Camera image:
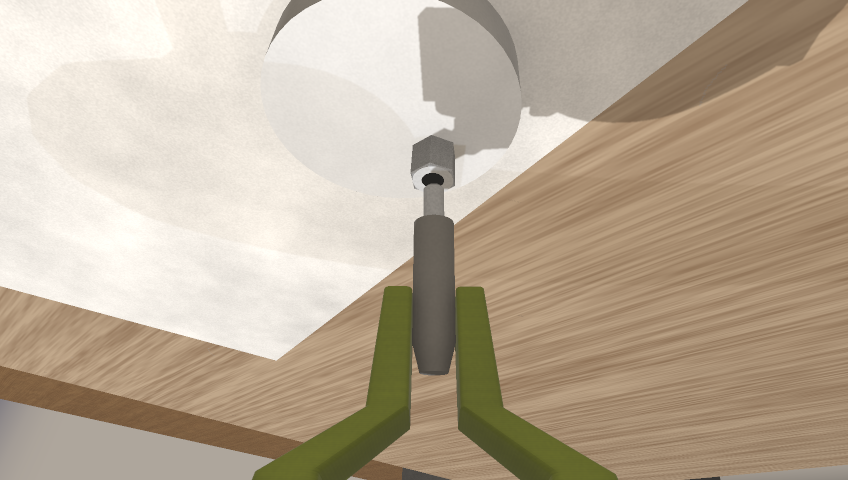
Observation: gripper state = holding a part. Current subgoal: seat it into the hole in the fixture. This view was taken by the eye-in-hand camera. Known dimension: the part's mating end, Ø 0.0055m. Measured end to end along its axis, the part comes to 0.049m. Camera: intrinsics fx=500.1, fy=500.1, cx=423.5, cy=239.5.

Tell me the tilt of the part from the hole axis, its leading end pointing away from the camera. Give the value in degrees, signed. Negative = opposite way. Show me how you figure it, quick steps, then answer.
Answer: Leading end at (433, 186)
30 mm back along its center line: (433, 293)
If it were straight, that would be at (429, 283)
The difference has a component of 12.3 px farther from the camera
At about 2.07 px/mm, that's 12.3 / 2.07 = 5.9 mm
Its tail end leans asin(5.9 / 30) = 11° that way, so its leading end points closer to the camera
Final answer: -11
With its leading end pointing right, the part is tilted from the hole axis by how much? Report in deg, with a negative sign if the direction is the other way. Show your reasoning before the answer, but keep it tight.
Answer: Leading end at (433, 186)
30 mm back along its center line: (433, 293)
If it were straight, that would be at (429, 283)
The difference has a component of 5.2 px right
At about 4.16 px/mm, that's 5.2 / 4.16 = 1.2 mm
Its tail end leans asin(1.2 / 30) = 2° that way, so its leading end points left
Final answer: -2
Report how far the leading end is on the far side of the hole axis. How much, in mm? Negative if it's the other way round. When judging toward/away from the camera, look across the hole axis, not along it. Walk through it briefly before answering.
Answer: Leading end at (433, 186), hole at (432, 180)
Gap along the axis ≈ 4.1 mm
Pushed straight in, it lands at (434, 175)
Its miss has a component of 5.1 px closer to the camera
Scale that way ≈ 2.46 px/mm
Offset = 5.1 / 2.46 = 2.1 mm
Final answer: -2.1
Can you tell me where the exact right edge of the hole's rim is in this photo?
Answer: (444, 181)
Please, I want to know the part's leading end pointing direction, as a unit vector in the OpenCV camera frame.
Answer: [0.01, -0.91, 0.40]
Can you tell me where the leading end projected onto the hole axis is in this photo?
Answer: (432, 191)
